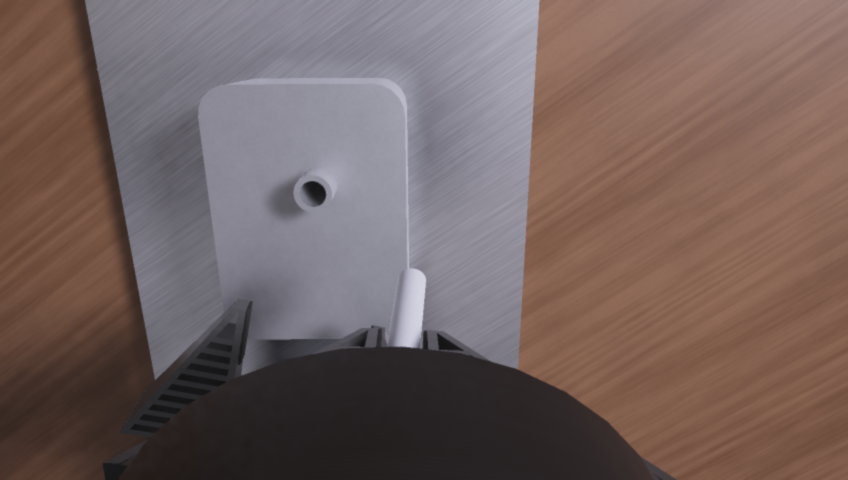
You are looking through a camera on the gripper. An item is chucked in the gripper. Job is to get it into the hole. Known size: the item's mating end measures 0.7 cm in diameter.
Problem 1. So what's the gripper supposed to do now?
Swing the item's tail end 15° towards the camera, pivoting on its leading end. Shift the item 32.5 mm left and 3.0 mm towards the camera. Then slide it straight in.
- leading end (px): (411, 279)
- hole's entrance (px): (312, 194)
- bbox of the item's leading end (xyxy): [397, 268, 425, 290]
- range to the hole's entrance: 17.3 cm
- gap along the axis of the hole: 35.3 mm
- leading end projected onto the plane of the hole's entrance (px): (412, 235)
